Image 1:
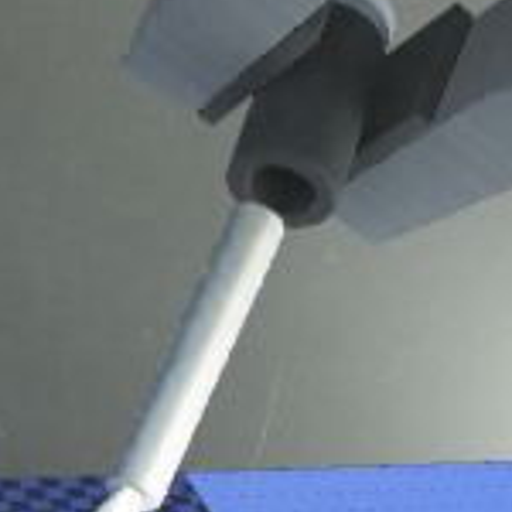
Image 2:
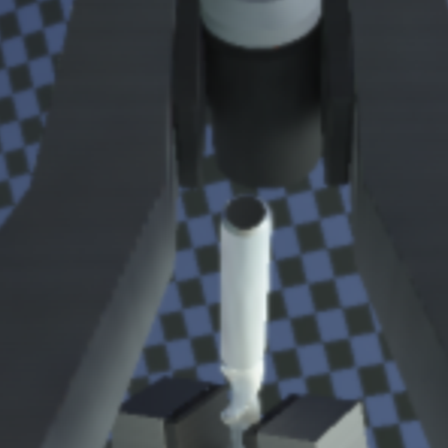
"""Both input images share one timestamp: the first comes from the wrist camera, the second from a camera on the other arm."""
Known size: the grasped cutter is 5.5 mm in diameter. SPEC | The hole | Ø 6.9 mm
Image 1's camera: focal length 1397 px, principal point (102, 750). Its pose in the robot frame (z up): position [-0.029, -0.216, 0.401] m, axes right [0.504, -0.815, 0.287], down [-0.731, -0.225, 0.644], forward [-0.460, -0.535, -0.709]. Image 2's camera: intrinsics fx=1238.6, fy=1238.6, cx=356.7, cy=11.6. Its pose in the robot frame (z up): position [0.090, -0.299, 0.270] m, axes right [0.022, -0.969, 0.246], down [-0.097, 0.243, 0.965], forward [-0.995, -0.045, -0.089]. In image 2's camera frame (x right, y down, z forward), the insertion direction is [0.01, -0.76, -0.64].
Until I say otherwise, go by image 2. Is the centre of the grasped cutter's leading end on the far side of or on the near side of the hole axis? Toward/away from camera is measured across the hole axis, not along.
Near side
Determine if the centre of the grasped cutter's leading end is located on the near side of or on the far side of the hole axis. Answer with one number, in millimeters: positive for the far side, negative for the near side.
-3
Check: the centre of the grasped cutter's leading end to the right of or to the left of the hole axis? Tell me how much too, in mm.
Left, 3 mm
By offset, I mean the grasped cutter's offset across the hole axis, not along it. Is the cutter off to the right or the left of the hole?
It's off to the left.
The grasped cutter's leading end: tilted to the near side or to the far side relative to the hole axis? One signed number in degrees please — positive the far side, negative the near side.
-7
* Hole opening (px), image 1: (280, 192)
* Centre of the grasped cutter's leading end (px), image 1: (259, 216)
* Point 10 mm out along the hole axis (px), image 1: (252, 275)
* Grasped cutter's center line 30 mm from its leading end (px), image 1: (134, 487)
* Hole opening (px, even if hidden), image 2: (267, 151)
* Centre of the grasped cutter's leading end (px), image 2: (245, 212)
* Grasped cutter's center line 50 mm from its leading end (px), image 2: (240, 418)
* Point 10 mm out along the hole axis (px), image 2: (270, 213)
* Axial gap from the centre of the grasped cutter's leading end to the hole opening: 6 mm
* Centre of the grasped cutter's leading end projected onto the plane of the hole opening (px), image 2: (243, 173)
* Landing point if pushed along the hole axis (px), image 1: (277, 163)
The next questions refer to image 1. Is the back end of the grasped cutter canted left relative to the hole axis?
Yes
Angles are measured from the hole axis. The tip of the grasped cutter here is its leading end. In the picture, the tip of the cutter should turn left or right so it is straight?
left
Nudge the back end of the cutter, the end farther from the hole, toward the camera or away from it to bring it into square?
Toward the camera
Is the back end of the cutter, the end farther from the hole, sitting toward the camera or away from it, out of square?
Away from it
